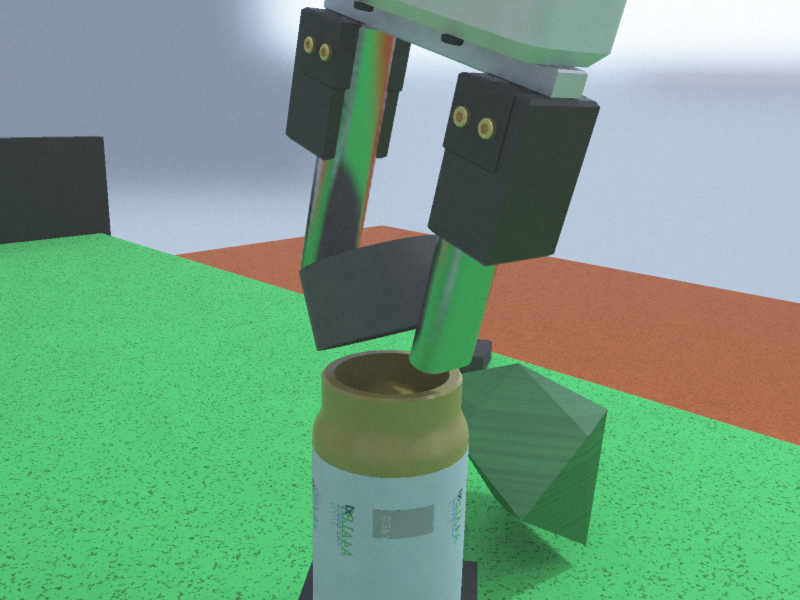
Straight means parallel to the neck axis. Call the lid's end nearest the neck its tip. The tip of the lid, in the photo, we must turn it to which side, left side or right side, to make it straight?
left
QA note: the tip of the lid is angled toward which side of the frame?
Right
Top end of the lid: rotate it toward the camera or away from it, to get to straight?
Toward
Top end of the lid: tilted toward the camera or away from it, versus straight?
Away
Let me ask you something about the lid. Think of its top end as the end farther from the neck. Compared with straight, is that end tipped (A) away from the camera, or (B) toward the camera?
A
